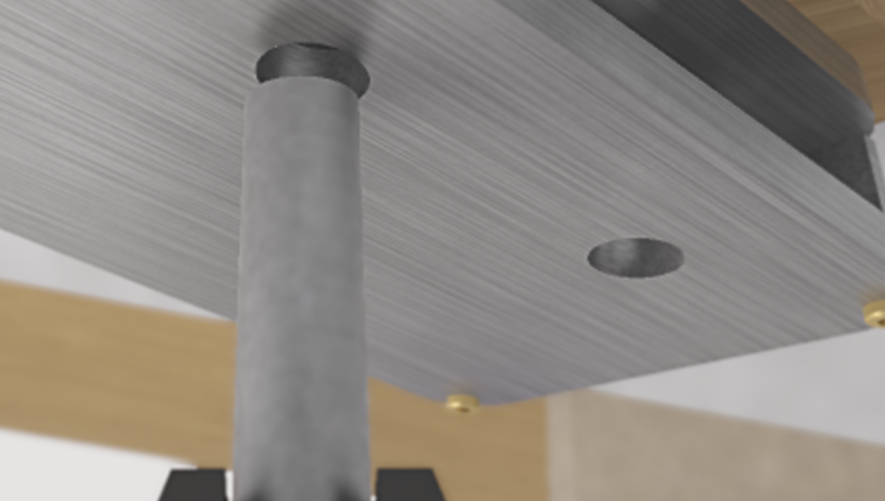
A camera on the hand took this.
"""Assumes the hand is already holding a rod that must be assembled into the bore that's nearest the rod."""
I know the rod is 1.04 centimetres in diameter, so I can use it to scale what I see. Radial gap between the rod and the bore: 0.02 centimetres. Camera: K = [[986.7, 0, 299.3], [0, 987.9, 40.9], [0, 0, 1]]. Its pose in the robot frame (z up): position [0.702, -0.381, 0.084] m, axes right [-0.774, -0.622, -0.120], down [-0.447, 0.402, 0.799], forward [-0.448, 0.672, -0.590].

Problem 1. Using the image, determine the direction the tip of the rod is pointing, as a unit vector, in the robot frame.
[0.15, 0.00, -0.99]
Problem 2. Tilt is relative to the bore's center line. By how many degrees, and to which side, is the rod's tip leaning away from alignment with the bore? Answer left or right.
7 degrees, left
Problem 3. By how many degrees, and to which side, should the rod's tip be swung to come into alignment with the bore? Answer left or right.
7 degrees, right
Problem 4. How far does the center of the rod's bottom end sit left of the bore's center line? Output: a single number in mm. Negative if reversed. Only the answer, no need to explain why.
1
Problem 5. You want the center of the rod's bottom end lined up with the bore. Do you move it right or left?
Right
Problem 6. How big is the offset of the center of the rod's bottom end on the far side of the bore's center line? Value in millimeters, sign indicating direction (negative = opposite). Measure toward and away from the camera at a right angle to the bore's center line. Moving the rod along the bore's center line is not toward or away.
0
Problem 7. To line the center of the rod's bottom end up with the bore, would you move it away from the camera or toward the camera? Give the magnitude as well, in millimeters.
0 mm
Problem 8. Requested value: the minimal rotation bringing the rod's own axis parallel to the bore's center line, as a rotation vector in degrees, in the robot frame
[0, 9, 0]
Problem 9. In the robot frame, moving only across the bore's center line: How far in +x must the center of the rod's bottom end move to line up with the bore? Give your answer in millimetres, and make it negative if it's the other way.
-1
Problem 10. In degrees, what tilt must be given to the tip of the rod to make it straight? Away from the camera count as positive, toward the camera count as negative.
+5°
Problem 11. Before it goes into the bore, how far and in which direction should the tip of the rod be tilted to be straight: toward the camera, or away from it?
5° away from the camera
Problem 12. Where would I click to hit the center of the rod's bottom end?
(301, 103)
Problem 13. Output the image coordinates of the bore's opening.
(312, 77)
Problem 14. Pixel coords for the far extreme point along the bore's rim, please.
(307, 107)
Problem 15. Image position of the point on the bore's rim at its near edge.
(317, 43)
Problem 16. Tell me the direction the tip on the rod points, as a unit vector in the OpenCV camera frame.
[0.00, -0.86, 0.52]
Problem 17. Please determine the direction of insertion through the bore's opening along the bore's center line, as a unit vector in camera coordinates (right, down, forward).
[0.12, -0.80, 0.59]
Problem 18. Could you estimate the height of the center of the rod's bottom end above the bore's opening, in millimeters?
3 mm
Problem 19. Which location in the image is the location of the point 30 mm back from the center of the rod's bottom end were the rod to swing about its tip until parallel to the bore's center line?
(252, 447)
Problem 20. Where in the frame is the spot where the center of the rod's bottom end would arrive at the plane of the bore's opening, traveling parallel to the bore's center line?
(306, 73)
